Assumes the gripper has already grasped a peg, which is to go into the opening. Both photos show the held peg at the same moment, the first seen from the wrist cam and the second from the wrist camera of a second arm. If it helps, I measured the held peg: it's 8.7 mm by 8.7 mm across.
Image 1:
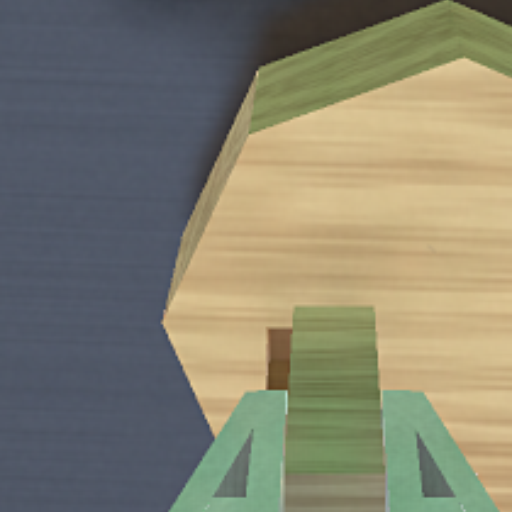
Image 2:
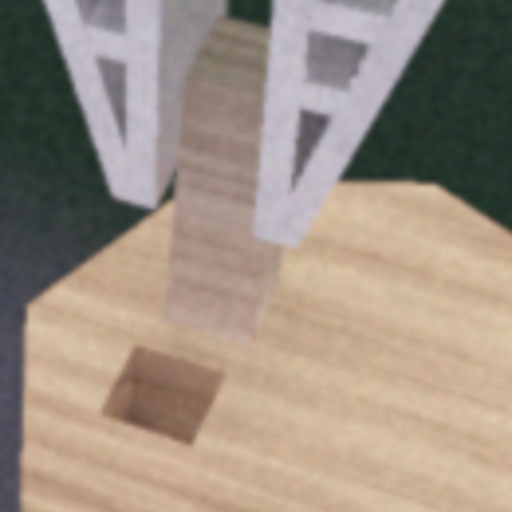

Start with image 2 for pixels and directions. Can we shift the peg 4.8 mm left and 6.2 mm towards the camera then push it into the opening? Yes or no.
No. Swing the peg's back end 2° towards the camera, pivoting on its tip. Then make that move, and guide it straight in.
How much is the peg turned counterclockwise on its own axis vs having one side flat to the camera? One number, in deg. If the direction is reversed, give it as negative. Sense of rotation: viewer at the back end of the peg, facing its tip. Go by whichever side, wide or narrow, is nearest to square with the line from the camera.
-13
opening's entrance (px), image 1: (307, 365)
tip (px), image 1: (334, 343)
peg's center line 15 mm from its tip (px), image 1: (334, 420)
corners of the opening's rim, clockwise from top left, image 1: (266, 327), (350, 329), (348, 403), (265, 401)
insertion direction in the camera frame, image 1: [0.00, -0.24, 0.97]
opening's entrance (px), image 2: (163, 393)
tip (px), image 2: (221, 302)
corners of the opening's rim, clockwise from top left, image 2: (135, 344), (226, 374), (192, 446), (98, 414)
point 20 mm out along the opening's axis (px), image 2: (173, 254)
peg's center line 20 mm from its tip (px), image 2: (240, 147)
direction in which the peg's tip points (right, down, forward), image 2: [0.02, 0.68, 0.74]
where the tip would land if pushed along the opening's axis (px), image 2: (216, 349)
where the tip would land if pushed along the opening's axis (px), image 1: (334, 309)
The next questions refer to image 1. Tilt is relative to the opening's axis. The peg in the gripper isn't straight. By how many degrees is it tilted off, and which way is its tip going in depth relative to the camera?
2°, tip away from the camera
